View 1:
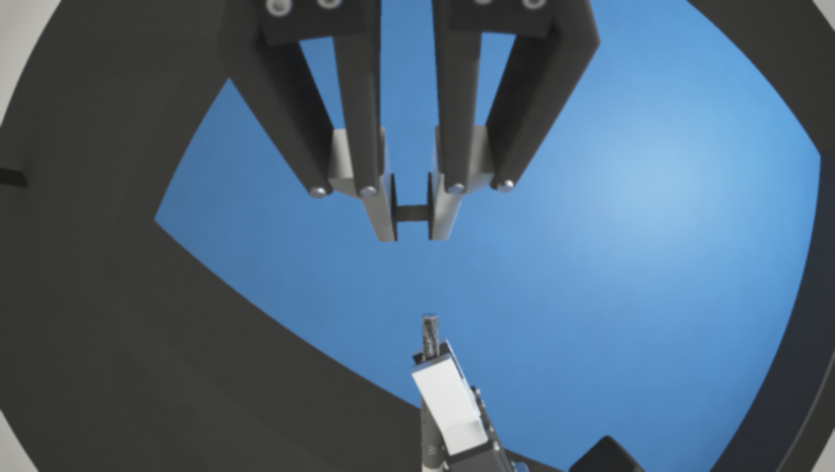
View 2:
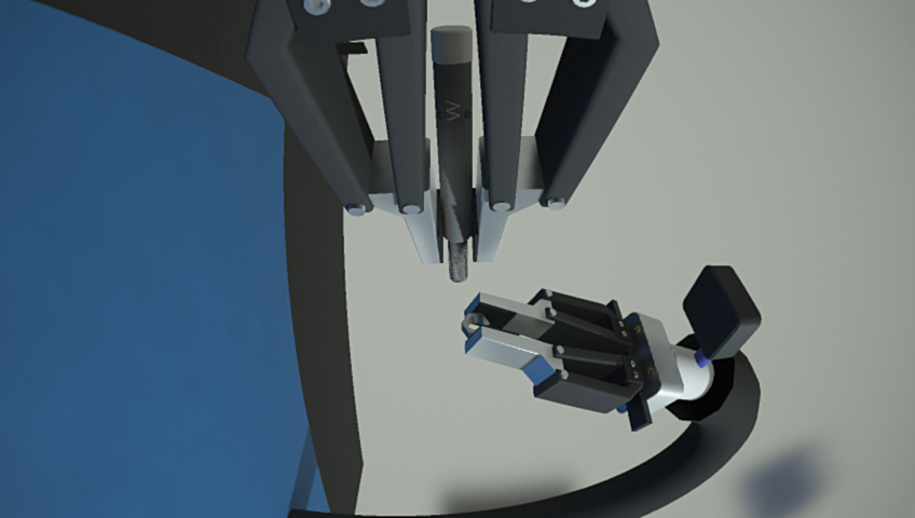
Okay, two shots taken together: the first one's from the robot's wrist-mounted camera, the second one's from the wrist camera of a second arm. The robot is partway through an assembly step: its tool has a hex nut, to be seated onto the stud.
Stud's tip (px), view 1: (430, 315)
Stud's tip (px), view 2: (458, 276)
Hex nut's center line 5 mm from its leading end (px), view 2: (475, 327)
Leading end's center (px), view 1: (412, 221)
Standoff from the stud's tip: 43 mm
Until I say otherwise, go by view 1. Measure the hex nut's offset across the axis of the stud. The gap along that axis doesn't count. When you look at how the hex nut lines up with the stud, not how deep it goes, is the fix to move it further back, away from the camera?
Yes
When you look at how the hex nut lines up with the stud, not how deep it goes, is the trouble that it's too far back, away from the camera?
No
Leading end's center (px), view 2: (475, 322)
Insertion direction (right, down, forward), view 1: [0.03, 1.00, 0.07]
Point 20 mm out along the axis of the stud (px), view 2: (459, 305)
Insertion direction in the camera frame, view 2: [-0.02, -0.71, -0.71]
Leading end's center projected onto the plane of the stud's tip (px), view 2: (476, 264)
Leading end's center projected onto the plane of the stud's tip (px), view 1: (415, 320)
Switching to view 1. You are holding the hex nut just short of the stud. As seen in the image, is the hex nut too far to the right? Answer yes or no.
No
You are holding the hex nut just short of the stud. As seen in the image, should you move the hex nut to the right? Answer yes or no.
Yes
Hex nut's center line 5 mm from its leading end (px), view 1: (412, 209)
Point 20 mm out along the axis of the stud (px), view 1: (428, 272)
